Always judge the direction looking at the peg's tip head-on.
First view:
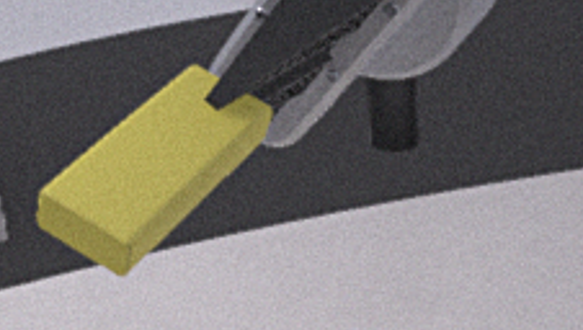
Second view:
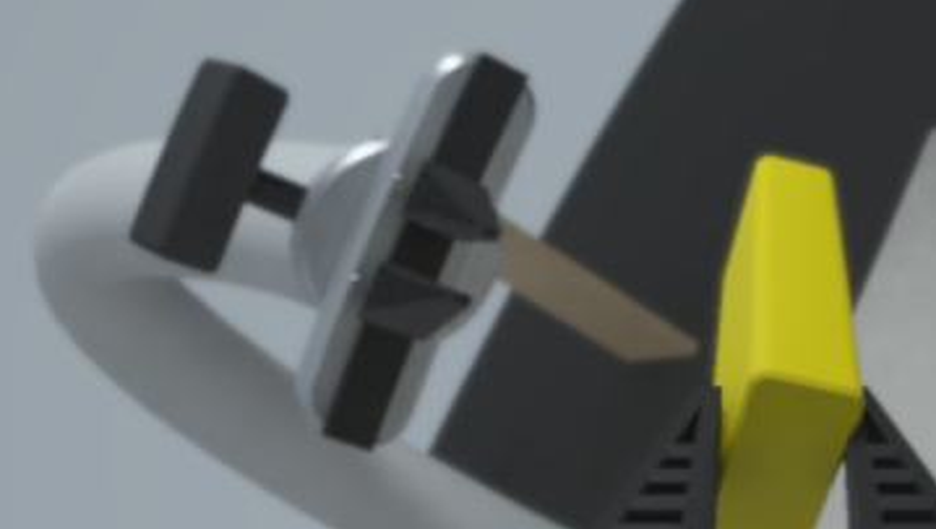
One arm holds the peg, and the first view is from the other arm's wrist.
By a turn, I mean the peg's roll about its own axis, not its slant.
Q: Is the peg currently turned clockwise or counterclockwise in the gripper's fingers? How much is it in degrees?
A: counterclockwise, 15°
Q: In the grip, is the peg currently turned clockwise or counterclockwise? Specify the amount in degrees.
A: counterclockwise, 15°
